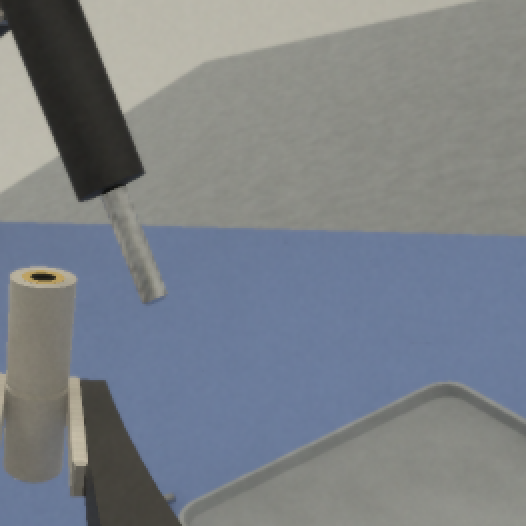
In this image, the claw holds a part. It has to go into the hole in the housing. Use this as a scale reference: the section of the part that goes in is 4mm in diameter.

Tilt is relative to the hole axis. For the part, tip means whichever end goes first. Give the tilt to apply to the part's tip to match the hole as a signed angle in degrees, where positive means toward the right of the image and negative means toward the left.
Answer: -26.7°
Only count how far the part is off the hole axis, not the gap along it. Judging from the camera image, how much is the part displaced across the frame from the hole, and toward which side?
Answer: 18 mm toward the right
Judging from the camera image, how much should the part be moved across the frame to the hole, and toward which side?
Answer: 18 mm toward the left
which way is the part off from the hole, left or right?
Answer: right
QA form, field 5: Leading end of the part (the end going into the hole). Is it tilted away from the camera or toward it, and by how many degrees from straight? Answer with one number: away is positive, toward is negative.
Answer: -17.6°
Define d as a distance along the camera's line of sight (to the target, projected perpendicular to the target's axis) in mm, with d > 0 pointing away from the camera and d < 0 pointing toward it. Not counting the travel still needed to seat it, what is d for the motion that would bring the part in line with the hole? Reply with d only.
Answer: 10
